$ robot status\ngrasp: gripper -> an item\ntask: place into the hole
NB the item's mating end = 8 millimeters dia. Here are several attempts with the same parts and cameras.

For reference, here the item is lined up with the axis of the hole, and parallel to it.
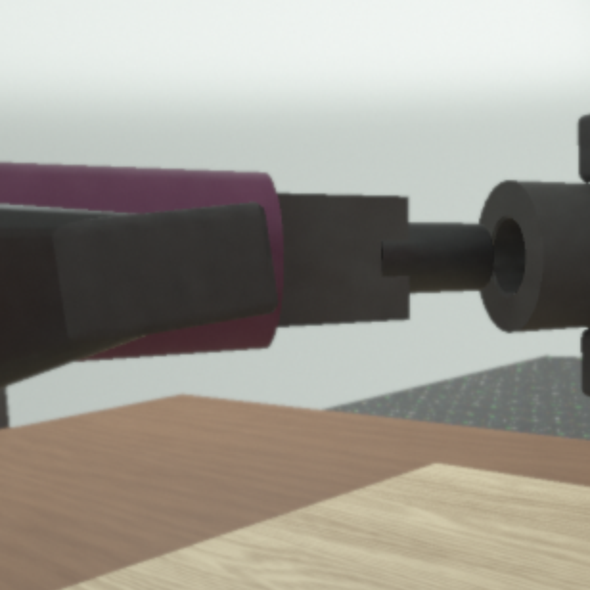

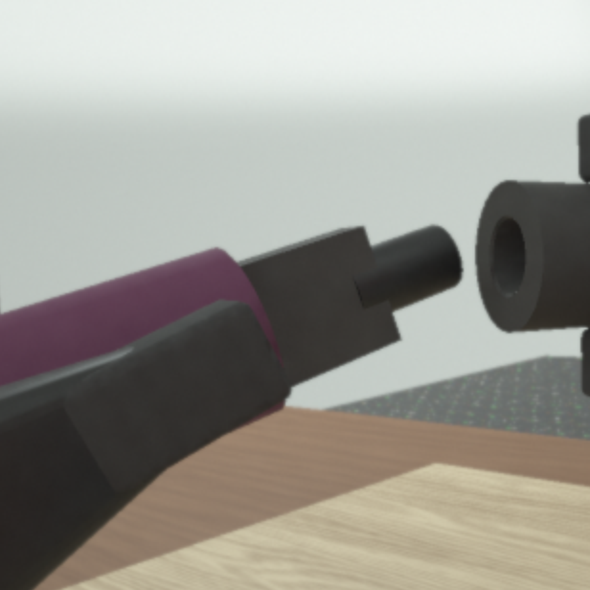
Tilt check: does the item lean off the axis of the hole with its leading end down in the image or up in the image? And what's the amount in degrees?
Up, 18.1°

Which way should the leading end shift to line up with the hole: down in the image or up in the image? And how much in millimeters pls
Down, 0.2 mm

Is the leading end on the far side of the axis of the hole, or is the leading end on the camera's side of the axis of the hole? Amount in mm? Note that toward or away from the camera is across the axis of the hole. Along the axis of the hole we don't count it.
Far side, 4.2 mm

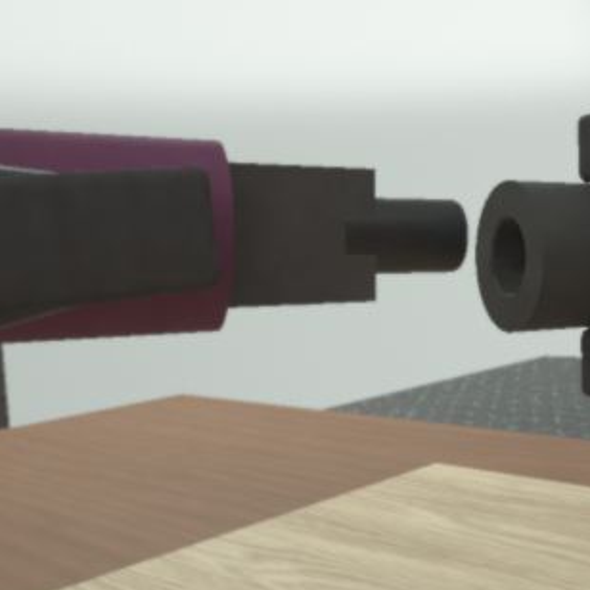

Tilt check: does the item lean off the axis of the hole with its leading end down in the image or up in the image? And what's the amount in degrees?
0.0°

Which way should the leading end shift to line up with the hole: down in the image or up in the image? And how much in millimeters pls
Down, 2.4 mm

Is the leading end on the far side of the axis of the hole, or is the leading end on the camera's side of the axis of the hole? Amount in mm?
Camera's side, 4.5 mm

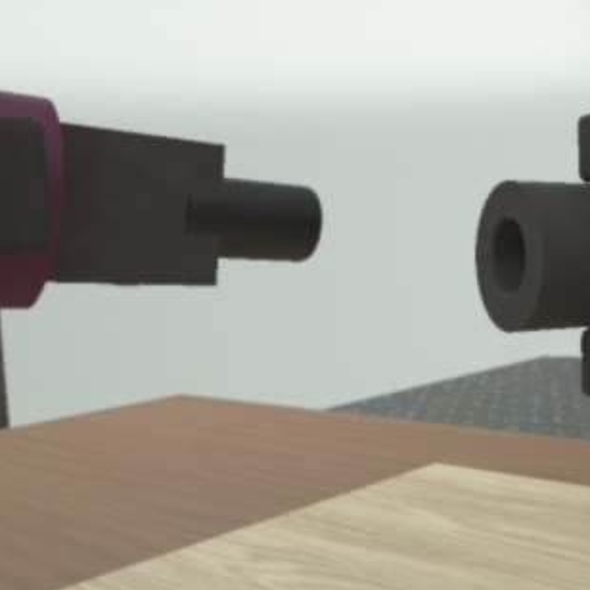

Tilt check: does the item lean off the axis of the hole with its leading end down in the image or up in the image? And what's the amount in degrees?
Down, 3.7°

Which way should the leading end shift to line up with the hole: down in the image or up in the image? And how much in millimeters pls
Down, 3.7 mm

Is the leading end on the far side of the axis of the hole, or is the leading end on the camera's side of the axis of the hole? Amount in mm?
Far side, 0.2 mm

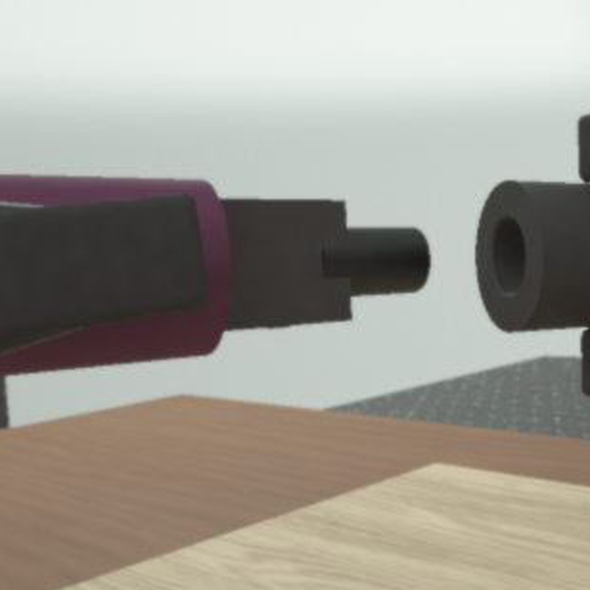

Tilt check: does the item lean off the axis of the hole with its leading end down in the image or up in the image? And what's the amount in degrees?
Up, 1.1°

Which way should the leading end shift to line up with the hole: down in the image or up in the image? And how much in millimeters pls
Up, 0.2 mm

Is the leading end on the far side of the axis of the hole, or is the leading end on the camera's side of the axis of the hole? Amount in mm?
Far side, 7.1 mm

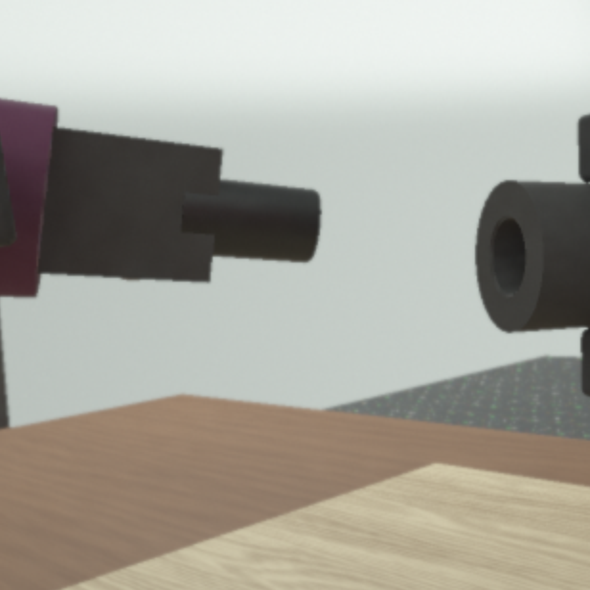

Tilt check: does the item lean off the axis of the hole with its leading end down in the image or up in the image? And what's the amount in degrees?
Down, 5.2°

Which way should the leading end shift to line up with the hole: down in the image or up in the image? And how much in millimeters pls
Down, 3.5 mm

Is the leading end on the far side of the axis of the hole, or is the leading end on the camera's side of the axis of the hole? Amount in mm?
Far side, 2.8 mm

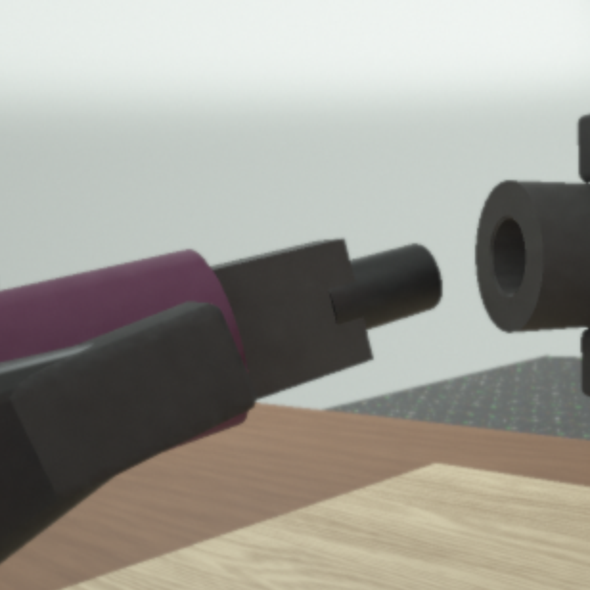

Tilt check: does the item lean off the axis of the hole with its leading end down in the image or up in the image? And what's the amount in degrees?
Up, 13.3°

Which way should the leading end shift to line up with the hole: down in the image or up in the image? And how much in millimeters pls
Up, 2.1 mm

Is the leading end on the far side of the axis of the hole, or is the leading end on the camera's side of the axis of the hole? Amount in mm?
Far side, 2.9 mm

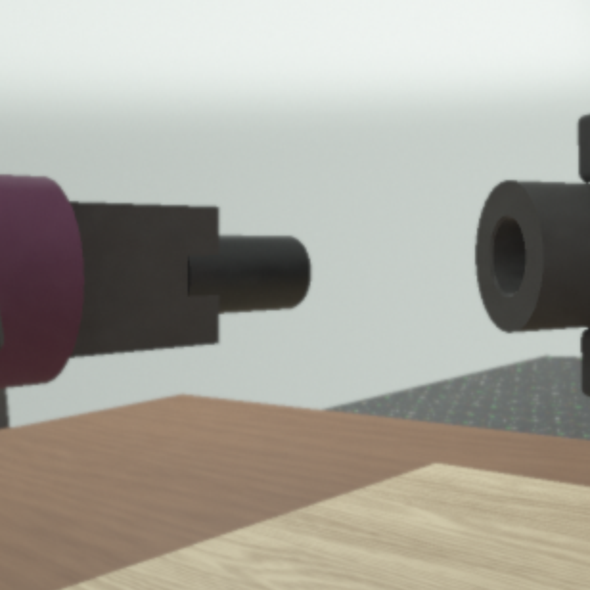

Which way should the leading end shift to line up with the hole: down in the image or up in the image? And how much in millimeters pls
Up, 1.3 mm

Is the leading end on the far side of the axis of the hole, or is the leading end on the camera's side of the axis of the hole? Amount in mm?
Far side, 4.9 mm
